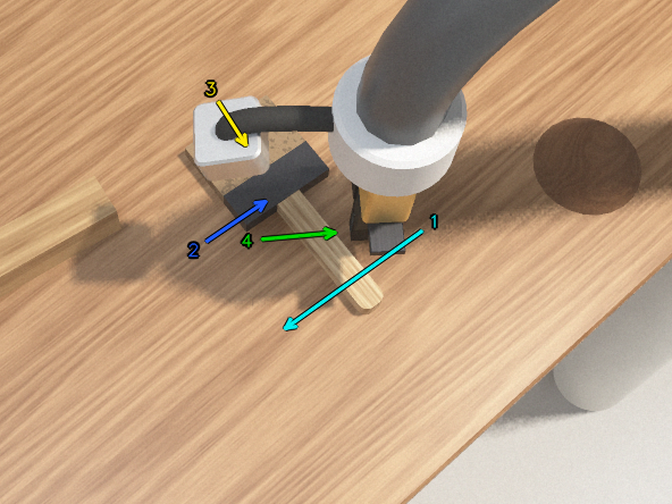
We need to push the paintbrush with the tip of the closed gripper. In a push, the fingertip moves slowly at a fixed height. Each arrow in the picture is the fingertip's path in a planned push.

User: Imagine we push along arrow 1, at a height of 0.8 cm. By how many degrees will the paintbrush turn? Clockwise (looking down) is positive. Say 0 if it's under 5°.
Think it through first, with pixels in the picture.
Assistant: The push goes from (421, 231) to (285, 328).
In the picture, it goes mostly left.
The center of mass is at (279, 189).
The push's line passes below the center of mass.
Pushing left, below the center of mass, turns it clockwise.
Answer: 38
